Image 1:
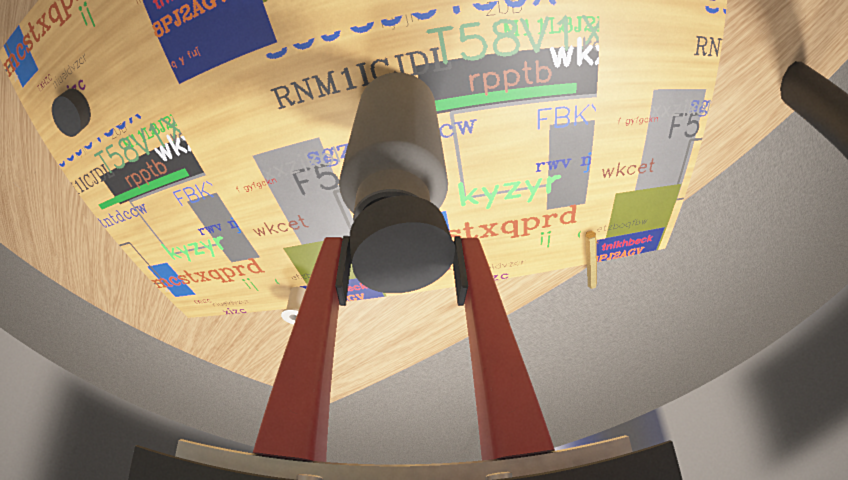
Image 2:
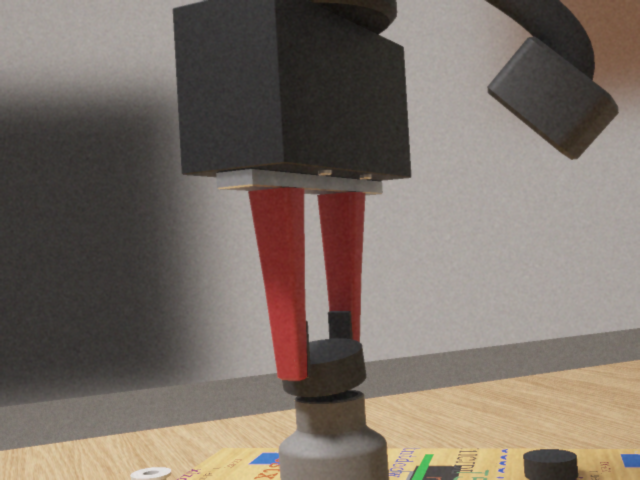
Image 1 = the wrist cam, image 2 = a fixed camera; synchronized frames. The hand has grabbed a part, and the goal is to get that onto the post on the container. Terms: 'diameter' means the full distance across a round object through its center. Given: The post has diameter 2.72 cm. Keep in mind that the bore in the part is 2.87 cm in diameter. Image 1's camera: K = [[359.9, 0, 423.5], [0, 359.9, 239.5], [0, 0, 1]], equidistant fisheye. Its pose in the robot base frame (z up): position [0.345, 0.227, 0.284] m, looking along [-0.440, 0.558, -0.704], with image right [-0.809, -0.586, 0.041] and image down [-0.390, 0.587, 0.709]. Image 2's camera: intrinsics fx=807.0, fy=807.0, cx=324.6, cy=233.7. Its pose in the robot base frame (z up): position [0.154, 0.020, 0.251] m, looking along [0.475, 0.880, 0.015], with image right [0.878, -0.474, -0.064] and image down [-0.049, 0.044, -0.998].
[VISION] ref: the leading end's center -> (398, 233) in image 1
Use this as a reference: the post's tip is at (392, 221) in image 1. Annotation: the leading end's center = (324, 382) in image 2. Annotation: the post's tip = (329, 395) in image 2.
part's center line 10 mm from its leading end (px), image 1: (403, 255)
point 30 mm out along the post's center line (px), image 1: (390, 292)
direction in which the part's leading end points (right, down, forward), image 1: [-0.21, -0.70, 0.68]
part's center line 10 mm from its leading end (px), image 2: (321, 357)
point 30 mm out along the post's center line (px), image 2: (324, 318)
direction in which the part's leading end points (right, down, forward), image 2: [0.14, 0.98, 0.13]
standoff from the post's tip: 5.5 mm
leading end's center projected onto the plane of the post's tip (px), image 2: (325, 396)
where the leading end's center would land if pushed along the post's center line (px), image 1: (398, 222)
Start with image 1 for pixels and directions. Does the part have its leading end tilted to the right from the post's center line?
no
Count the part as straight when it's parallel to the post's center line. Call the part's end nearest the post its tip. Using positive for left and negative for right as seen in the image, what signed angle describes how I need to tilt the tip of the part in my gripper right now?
-10°
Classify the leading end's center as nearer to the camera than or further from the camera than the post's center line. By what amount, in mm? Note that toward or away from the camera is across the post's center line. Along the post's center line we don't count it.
further, 0.4 mm
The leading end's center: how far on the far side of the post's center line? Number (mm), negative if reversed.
0.4
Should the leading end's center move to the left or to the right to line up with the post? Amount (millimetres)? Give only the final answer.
left, 2.1 mm
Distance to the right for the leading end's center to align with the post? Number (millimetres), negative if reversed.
-2.1
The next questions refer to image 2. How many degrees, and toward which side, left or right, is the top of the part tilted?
5 degrees, left
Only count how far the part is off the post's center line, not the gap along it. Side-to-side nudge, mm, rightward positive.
1.4 mm
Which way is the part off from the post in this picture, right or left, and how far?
Left, 1.4 mm
